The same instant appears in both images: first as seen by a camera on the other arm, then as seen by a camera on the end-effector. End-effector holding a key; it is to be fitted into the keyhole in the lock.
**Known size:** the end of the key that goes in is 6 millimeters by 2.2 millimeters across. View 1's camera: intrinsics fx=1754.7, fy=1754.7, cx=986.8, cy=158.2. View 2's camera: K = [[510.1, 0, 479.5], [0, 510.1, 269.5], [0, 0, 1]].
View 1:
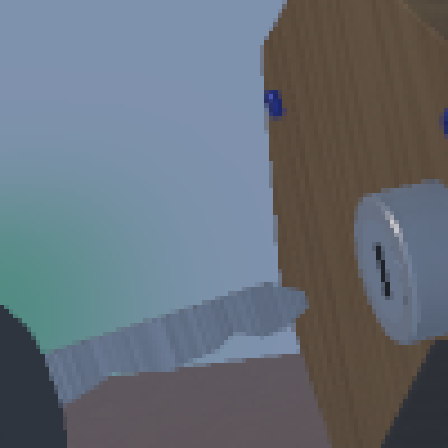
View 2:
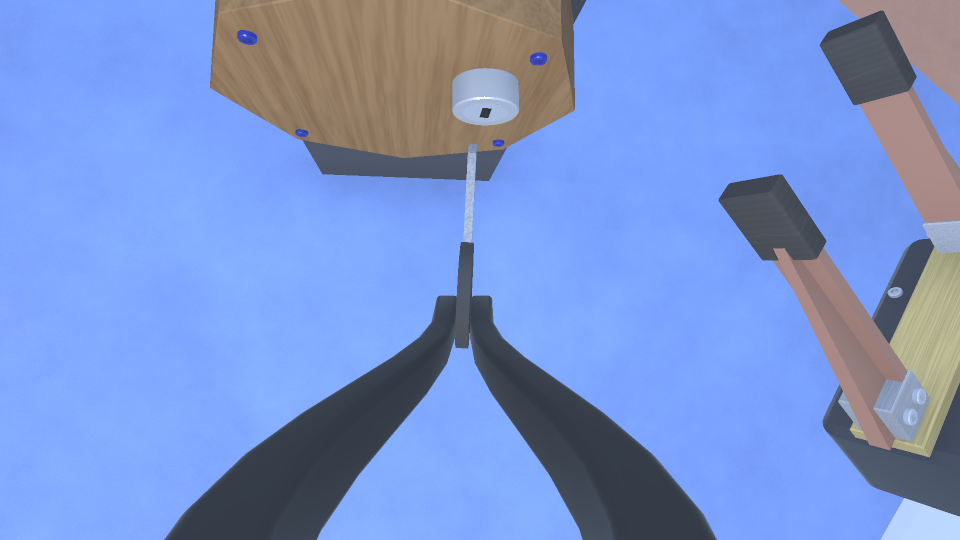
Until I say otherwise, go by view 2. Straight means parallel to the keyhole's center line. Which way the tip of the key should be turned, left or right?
It should be turned to the left.
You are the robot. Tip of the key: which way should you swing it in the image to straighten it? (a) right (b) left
b
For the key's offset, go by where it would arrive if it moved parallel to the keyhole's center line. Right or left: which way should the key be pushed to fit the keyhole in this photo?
It should be pushed to the right.
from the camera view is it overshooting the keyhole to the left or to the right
to the left
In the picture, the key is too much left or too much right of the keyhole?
Too much left
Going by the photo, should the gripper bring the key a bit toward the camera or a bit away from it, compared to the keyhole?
A bit toward the camera, 1.1 mm.
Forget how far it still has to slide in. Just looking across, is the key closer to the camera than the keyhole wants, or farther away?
farther away
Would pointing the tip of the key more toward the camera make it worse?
Yes
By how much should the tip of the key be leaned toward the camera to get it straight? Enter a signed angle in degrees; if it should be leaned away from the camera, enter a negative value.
-4°
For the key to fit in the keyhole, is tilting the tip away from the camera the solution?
Yes
